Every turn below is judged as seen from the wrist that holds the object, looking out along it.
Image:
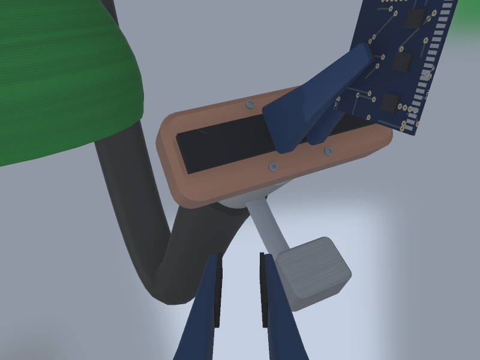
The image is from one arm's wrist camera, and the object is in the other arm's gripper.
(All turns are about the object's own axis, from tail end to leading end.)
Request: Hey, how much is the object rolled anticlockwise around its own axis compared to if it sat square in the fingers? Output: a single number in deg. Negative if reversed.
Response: 20
